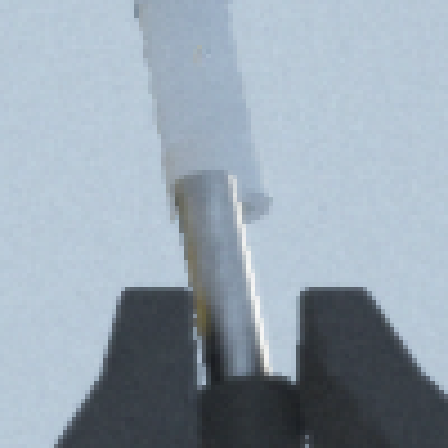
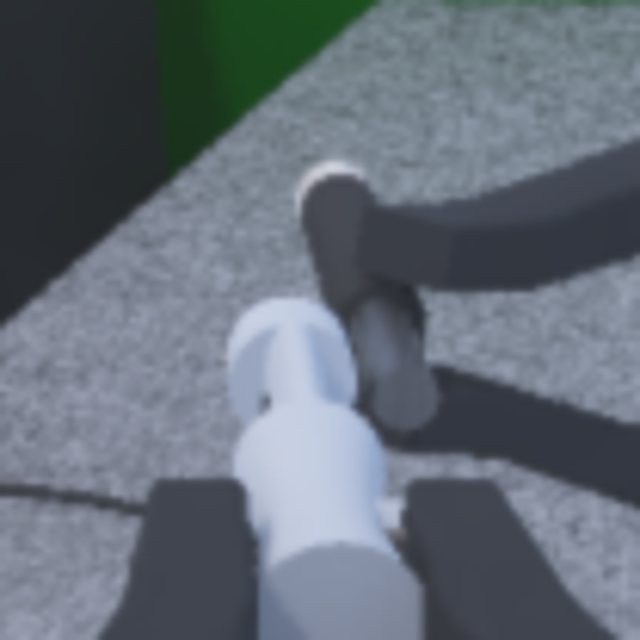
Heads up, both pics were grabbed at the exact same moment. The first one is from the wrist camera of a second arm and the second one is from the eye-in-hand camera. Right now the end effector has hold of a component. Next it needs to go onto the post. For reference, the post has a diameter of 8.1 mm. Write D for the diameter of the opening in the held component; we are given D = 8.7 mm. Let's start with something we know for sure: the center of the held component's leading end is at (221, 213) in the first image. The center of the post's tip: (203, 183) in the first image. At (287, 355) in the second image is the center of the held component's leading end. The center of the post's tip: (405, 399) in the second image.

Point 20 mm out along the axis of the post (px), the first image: (179, 49)
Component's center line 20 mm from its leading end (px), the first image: (198, 89)
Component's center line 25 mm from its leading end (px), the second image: (302, 435)
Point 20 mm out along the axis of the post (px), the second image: (429, 464)
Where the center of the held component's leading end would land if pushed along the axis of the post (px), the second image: (286, 351)
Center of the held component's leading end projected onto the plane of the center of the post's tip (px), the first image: (223, 223)
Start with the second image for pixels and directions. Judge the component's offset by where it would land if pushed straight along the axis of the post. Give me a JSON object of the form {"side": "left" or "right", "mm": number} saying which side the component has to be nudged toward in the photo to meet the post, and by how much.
{"side": "right", "mm": 12}
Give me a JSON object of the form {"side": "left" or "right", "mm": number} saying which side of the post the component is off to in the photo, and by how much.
{"side": "left", "mm": 12}
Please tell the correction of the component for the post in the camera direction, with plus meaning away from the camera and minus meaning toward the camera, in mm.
+10 mm
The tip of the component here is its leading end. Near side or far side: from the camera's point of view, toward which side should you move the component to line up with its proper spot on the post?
Far side
